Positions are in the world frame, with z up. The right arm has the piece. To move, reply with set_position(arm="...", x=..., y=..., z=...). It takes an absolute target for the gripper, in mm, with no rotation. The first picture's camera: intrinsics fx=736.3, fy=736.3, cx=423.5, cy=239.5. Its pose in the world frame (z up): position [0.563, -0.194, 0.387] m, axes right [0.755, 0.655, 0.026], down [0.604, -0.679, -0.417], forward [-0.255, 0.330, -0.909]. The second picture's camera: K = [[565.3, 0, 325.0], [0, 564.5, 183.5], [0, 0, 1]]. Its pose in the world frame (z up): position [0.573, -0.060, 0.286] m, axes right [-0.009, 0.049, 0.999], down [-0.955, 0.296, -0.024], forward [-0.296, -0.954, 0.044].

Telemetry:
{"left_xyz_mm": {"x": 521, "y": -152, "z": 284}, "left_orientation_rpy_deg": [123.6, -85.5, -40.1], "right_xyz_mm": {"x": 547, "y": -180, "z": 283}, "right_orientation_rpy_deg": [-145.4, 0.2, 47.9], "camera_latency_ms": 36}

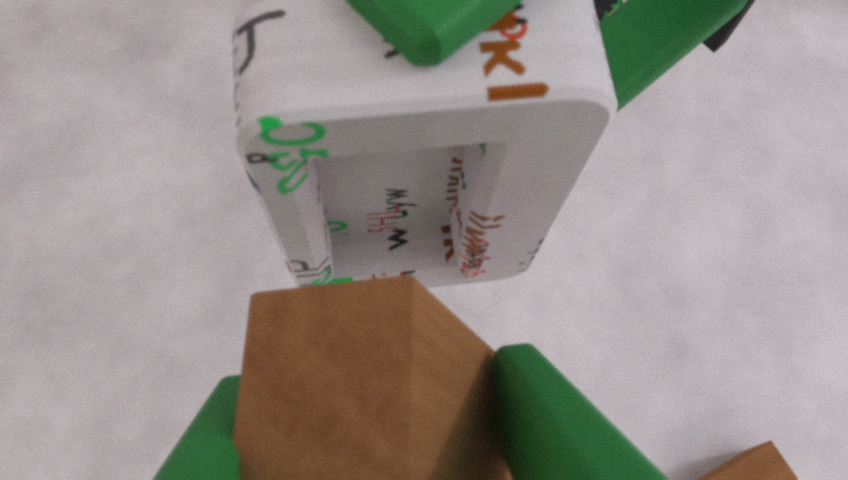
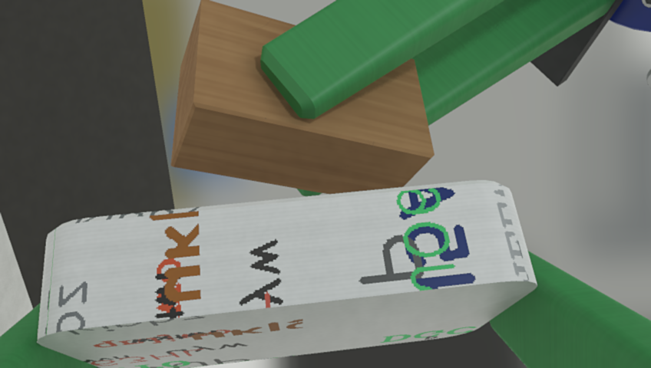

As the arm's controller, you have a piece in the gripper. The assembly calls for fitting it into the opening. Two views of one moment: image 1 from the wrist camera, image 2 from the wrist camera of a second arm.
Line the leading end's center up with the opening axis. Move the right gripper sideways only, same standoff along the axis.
set_position(arm="right", x=547, y=-180, z=276)

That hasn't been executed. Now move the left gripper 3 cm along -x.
set_position(arm="left", x=491, y=-152, z=284)
